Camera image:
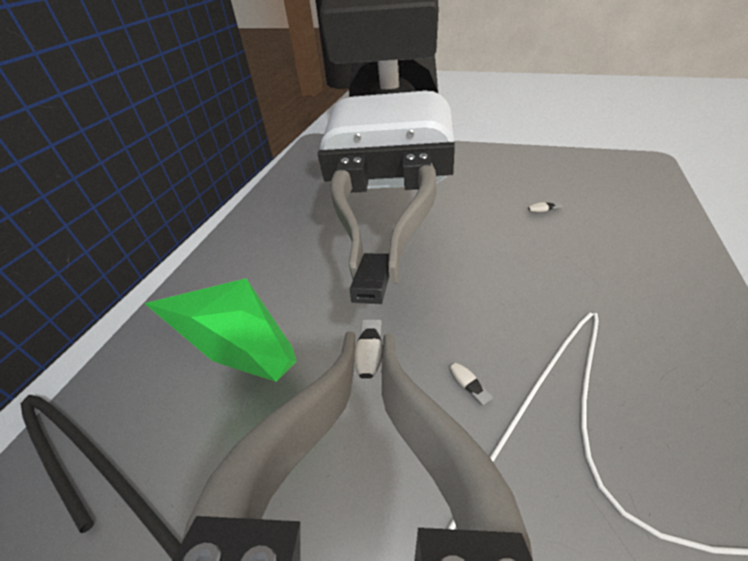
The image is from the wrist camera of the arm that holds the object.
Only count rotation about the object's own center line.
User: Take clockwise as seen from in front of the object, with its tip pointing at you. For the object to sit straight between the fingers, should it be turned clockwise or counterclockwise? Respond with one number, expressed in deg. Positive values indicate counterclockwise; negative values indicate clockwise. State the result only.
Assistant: 7

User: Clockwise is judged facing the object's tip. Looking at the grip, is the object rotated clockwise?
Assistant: Yes
